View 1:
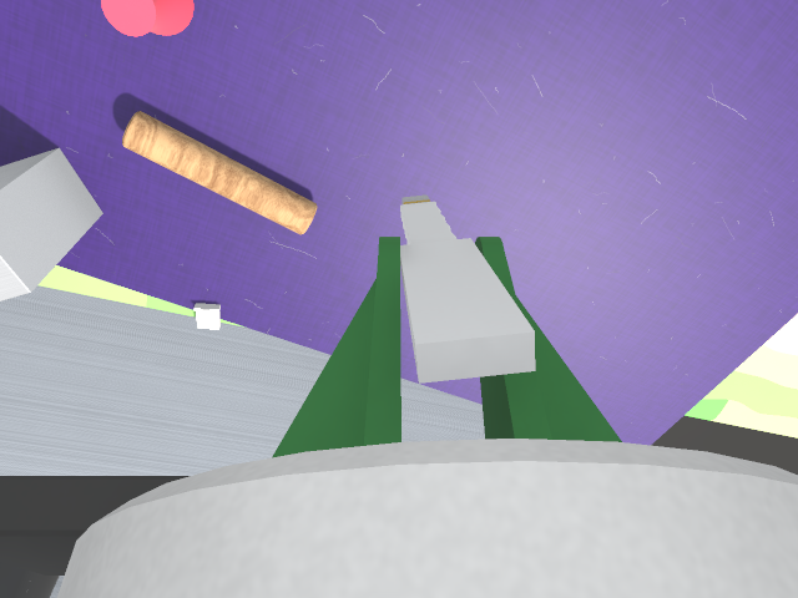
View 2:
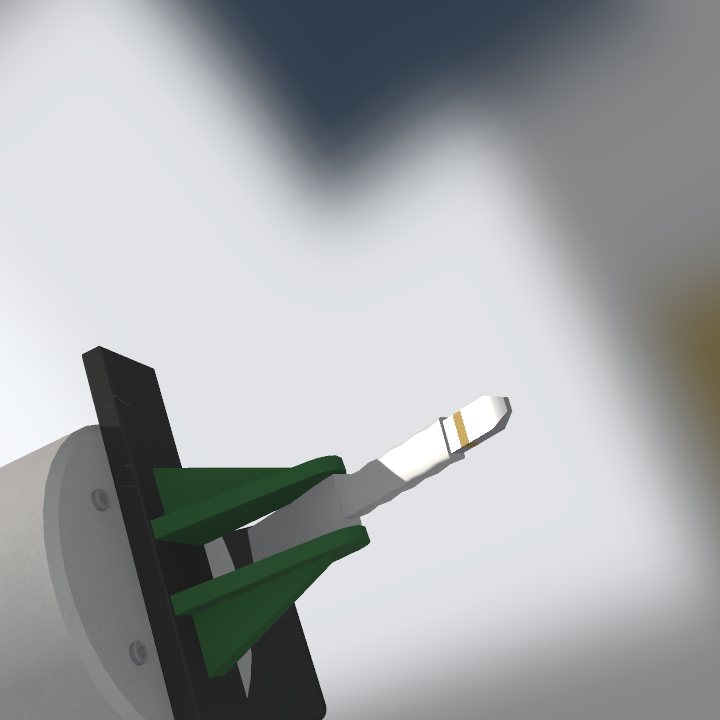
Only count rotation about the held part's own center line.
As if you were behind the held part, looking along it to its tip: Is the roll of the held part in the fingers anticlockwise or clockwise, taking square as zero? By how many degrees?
anticlockwise, 5.5 deg
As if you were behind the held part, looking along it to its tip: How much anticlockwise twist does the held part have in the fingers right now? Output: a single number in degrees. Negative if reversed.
5.5
